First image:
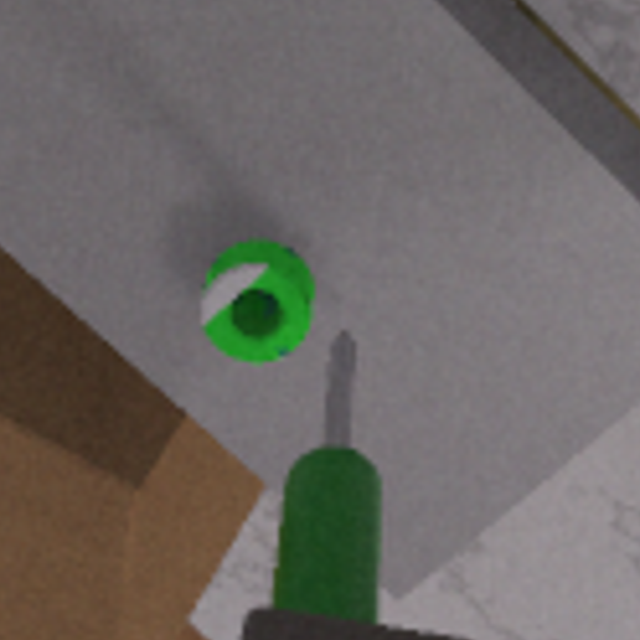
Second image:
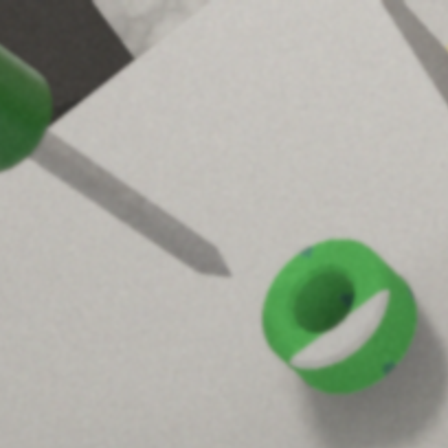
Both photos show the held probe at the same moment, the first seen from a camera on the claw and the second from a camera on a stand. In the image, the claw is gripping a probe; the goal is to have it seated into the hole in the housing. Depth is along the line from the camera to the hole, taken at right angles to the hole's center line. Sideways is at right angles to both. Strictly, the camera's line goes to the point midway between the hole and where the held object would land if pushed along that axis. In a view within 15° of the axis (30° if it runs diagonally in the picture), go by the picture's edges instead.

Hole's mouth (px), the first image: (255, 315)
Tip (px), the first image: (344, 331)
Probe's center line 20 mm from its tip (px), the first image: (337, 430)
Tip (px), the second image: (230, 276)
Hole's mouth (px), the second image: (321, 300)
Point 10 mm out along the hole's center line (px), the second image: (256, 239)
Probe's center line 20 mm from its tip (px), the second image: (84, 175)
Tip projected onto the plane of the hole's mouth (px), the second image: (231, 276)
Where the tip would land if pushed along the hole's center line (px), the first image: (344, 330)
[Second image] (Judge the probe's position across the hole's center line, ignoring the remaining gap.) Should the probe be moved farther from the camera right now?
No
